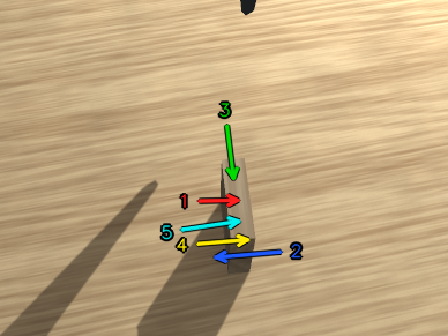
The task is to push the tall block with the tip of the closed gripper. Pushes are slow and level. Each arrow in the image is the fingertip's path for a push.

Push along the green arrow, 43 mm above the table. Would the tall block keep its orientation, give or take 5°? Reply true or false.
true

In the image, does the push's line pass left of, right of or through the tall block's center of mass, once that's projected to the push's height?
Through it

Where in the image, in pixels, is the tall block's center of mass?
[236, 217]

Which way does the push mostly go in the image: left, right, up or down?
down

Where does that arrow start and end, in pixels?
From [227, 126] to [233, 178]
